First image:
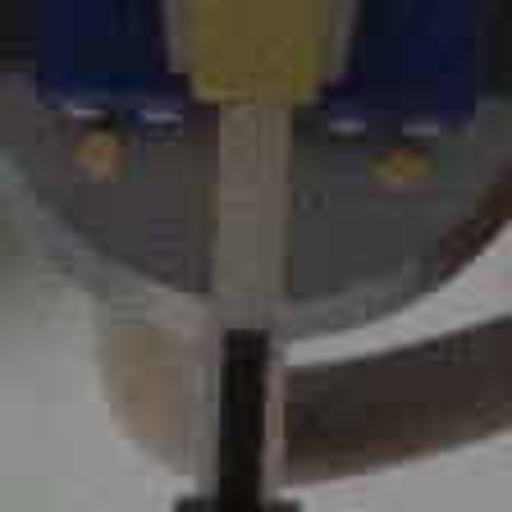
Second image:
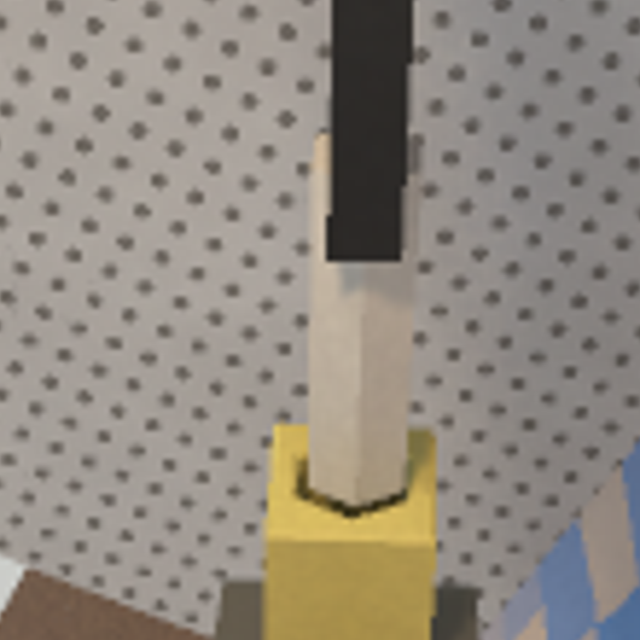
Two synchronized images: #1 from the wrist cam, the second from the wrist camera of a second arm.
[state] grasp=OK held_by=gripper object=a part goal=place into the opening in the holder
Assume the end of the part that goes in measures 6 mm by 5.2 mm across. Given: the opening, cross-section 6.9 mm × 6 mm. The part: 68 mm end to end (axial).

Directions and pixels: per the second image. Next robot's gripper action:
It's lined up and straight, so push it straight in.
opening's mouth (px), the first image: (254, 101)
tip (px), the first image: (256, 106)
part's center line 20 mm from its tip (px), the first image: (244, 371)
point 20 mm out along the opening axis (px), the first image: (241, 367)
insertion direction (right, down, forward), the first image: [0.06, -0.97, -0.25]
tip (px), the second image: (356, 474)
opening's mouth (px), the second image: (352, 476)
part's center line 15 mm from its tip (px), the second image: (364, 232)
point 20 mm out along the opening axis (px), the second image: (363, 143)
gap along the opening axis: 0 mm
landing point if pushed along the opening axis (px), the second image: (356, 478)
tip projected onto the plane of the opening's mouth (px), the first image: (256, 101)
